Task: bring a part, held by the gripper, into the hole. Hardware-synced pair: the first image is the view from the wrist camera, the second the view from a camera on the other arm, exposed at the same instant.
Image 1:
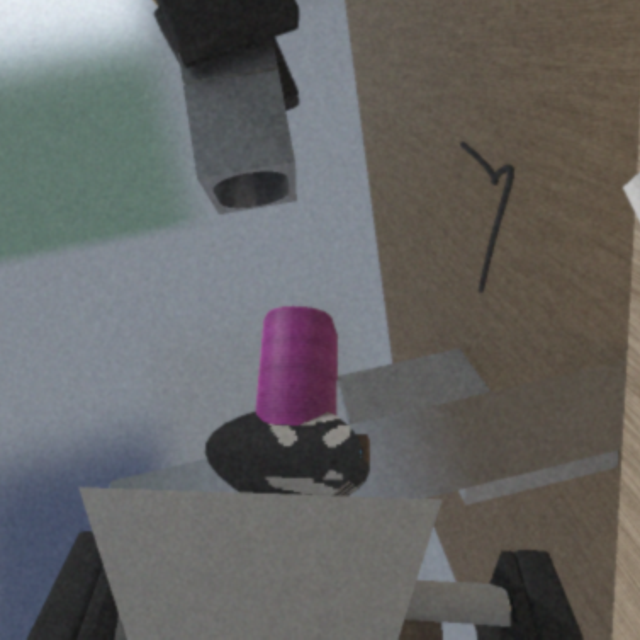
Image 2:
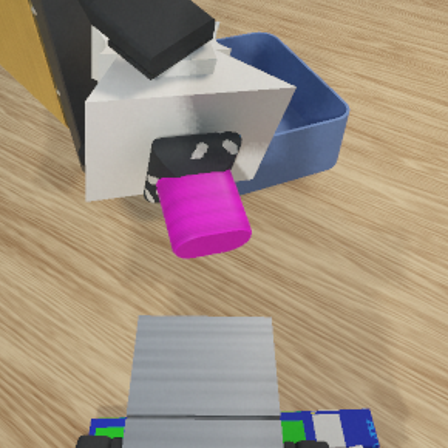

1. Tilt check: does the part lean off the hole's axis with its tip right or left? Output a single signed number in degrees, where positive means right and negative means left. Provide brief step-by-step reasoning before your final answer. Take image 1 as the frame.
Tip at [302, 324]
30 mm back along its center line: [292, 513]
If it were straight, that would be at [335, 503]
The difference has a component of 43.0 px left
At about 6.28 px/mm, that's 43.0 / 6.28 = 6.8 mm
Its rear end leans asin(6.8 / 30) = 13° that way, so its tip points right
Answer: 13
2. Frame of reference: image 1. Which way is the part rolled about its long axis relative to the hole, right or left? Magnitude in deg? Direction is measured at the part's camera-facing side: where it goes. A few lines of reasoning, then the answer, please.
Across its tip, its midline runs from [271, 325] to [334, 324]
Matched to the hole, that would run from [270, 323] to [334, 326]
So it's rolled about 8° left
Answer: 8° left
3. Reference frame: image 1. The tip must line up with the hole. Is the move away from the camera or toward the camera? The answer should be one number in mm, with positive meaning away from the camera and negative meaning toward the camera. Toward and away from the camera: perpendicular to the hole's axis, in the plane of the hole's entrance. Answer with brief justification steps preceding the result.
Image 1: tip at [302, 324], hole at [253, 191]
Image 2: tip at [213, 244], hole at [204, 338]
Let g be the gap along the axis, d the offset away from image 1's camera, and s the offset to the right in image 1
s ≈ 4.6 mm
In image 1 it looks 24.9 mm out along the axis: 0.96 g + 0.3 d - 0.01 s = 24.9
In image 2 it looks 1.9 mm across the axis (right is positive): 1.0 d + 0.01 s = 1.9
Solving: g = 25.4 mm, d = 1.9 mm
Answer: -1.9
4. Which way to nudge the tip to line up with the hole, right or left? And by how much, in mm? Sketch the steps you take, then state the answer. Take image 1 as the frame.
Tip at [302, 324], hole at [253, 191]
Gap along the axis ≈ 25.5 mm
Pushed straight in, it lands at [278, 190]
Its miss has a component of 24.8 px right
Scale that way ≈ 5.37 px/mm
Offset = 24.8 / 5.37 = 4.6 mm
Answer: 4.6 mm left
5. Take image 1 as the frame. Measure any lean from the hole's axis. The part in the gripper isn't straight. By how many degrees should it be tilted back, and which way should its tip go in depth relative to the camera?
17°, tip toward the camera
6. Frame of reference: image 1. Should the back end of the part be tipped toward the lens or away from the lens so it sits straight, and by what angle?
Away from the lens, 17°
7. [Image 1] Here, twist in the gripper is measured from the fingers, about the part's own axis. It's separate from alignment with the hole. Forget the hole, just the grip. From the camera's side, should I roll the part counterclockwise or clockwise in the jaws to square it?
clockwise
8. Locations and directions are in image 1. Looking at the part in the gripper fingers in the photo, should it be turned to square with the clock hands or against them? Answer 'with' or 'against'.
with
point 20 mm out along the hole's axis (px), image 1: [271, 298]
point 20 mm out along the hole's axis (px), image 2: [205, 252]
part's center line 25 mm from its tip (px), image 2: [187, 159]
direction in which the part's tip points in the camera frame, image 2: [0.28, 0.80, -0.53]
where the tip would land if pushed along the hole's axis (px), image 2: [213, 349]
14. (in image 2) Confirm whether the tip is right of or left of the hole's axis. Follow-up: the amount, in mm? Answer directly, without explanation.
1.8 mm right
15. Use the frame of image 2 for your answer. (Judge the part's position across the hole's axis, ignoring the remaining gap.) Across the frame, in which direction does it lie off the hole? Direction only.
right
